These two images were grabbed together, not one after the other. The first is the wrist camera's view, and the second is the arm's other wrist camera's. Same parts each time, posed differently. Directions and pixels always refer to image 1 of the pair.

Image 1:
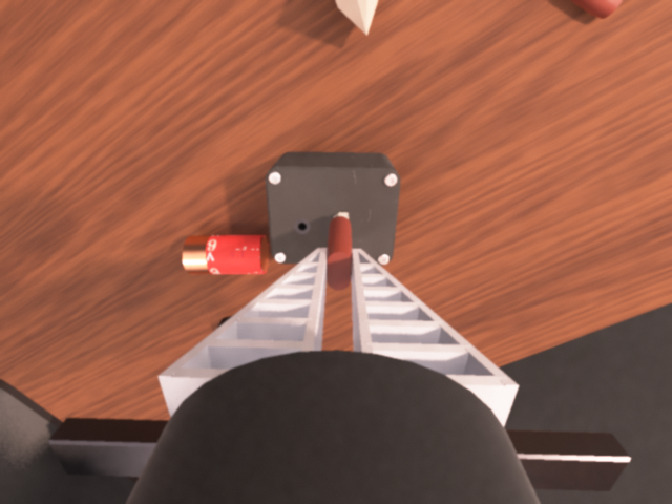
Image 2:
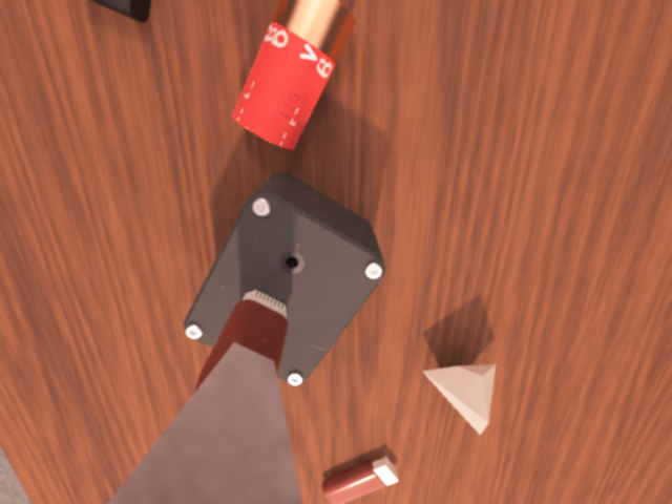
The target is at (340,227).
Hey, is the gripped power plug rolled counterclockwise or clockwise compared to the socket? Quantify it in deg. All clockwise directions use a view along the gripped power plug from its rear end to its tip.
0°
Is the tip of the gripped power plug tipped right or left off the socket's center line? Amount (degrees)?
0°
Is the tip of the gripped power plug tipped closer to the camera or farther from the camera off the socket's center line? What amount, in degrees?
0°
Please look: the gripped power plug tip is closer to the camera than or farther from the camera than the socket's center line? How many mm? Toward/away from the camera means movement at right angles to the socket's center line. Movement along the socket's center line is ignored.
0.0 mm
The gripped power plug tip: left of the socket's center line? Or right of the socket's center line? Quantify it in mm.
0.0 mm
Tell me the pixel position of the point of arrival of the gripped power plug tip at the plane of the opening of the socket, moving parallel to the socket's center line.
(340,227)

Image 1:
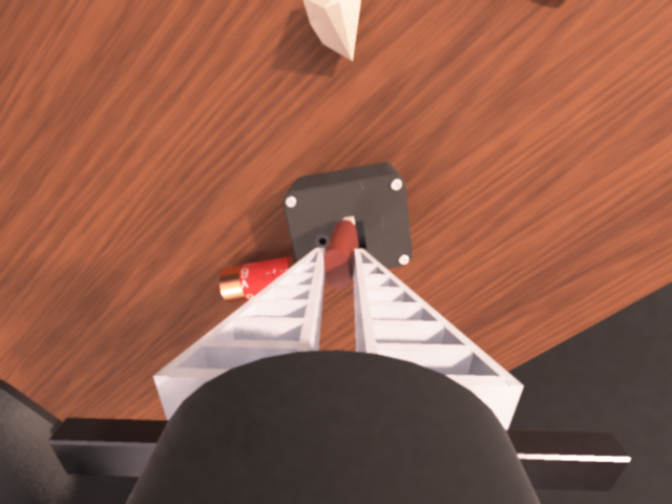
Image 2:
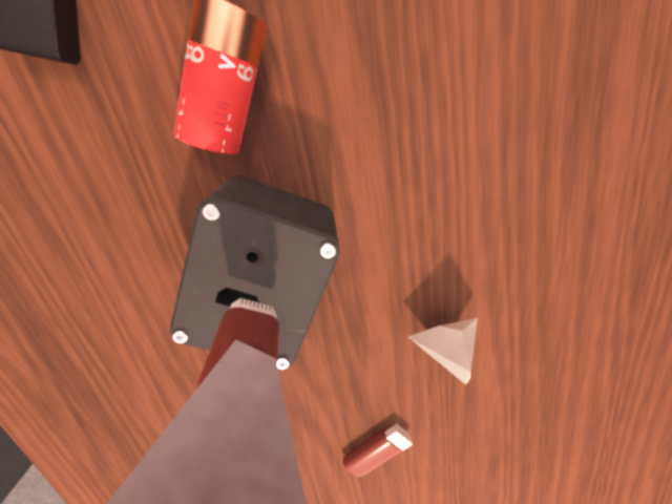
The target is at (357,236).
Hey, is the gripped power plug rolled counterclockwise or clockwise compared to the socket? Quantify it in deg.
1° counterclockwise
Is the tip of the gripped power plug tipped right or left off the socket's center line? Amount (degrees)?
6° right
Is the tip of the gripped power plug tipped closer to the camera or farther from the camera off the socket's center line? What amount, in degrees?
2° farther
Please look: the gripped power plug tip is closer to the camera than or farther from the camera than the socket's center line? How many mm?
6.6 mm closer
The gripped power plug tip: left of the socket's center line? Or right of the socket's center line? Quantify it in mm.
4.7 mm left
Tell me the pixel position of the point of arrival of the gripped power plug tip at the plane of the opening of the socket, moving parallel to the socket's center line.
(348,226)

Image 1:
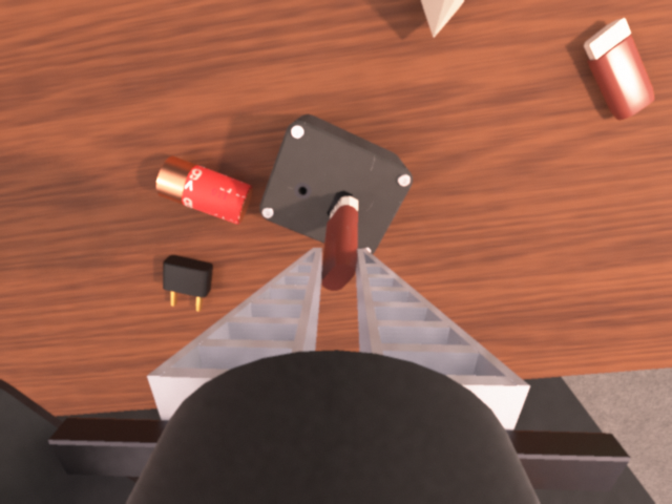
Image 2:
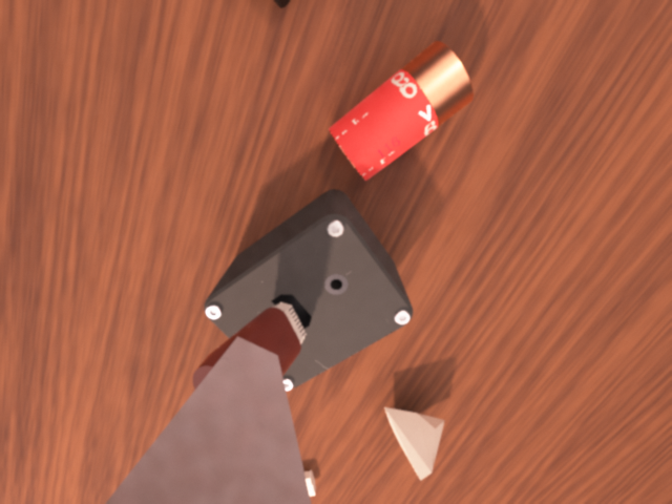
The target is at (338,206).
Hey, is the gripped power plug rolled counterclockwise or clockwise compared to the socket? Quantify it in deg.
6° clockwise
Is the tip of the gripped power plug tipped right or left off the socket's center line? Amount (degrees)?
2° right
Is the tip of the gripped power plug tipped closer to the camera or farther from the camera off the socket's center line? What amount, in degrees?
18° closer
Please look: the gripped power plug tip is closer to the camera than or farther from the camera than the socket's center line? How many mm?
0.3 mm closer
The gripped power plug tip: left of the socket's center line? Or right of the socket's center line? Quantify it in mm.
2.1 mm right
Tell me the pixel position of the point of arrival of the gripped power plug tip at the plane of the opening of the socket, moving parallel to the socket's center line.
(342,205)
